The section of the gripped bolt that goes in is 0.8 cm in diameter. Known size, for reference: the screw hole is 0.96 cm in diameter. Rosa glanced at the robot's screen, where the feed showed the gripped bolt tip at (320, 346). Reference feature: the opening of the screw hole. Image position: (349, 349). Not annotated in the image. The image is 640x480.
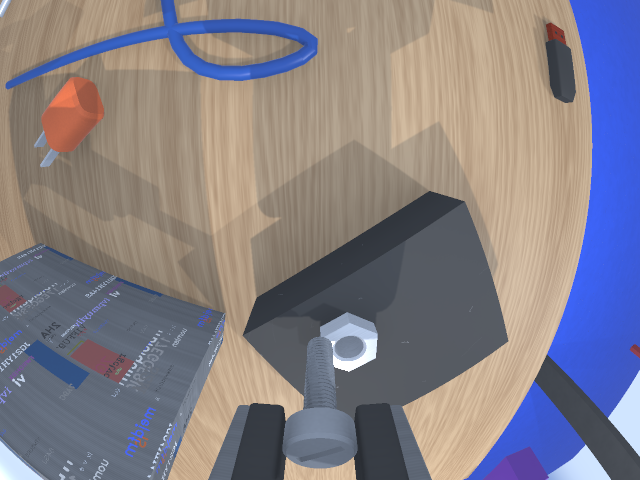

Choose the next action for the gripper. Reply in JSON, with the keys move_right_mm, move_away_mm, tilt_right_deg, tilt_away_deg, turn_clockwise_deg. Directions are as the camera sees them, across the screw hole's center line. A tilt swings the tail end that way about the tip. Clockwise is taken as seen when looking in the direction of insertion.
{"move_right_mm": 9.1, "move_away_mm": 4.2, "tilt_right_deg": 2, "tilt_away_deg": 2, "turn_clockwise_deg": 0}
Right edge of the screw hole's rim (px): (363, 346)
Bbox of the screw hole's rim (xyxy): [334, 337, 363, 359]
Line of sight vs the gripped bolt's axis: 37°
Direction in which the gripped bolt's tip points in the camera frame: [0.00, -0.26, 0.97]
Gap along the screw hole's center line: 2 mm
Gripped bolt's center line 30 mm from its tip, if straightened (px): (324, 425)
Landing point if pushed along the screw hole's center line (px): (319, 342)
